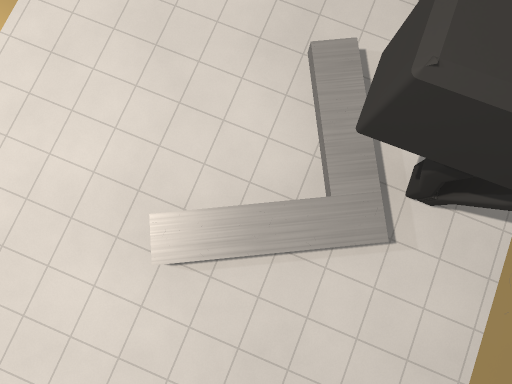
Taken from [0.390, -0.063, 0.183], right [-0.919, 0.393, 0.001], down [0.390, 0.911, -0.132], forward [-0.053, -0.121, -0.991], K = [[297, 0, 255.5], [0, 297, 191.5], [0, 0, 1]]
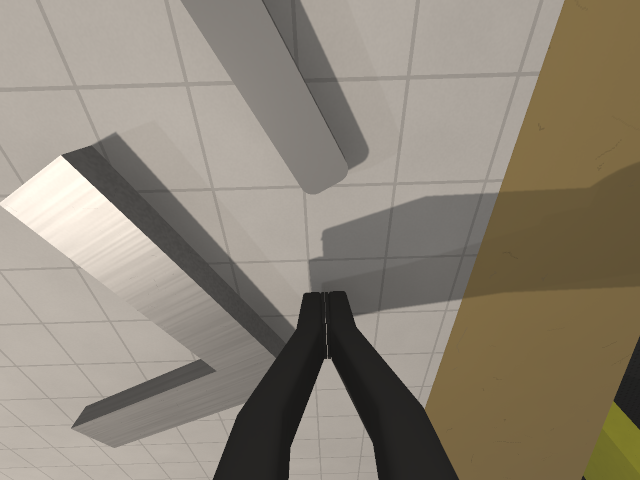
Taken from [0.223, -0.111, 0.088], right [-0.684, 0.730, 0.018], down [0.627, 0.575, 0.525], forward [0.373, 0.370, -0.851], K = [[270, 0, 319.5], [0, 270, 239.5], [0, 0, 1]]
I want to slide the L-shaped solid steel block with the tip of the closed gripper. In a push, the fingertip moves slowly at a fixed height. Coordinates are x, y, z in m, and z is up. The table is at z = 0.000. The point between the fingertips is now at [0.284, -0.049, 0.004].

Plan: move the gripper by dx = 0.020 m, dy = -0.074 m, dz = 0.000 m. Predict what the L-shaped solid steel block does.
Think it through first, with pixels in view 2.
The push goes from [325, 310] to [136, 241].
In view 2, it goes mostly left.
The center of mass is at [177, 356].
The push's line passes above the center of mass.
Pushing left, above the center of mass, turns it counterclockwise.
Answer: It slides, and turns counterclockwise by about 15° (seen from above).
